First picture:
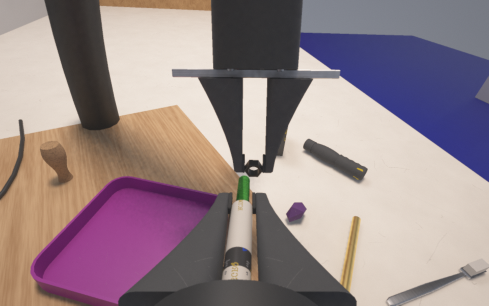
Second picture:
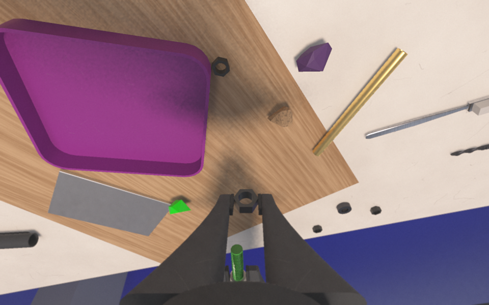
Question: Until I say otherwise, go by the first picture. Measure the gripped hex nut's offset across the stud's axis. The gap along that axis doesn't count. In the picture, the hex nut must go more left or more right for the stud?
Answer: More left
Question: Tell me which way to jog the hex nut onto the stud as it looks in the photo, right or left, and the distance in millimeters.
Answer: Left, 6 millimeters
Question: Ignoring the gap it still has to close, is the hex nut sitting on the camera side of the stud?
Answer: No
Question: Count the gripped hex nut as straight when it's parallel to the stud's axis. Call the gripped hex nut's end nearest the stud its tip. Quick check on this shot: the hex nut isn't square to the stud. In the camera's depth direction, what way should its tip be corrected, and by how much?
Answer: Toward the camera, 11°
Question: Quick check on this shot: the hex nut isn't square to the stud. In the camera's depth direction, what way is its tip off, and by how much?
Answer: Away from the camera, 11°
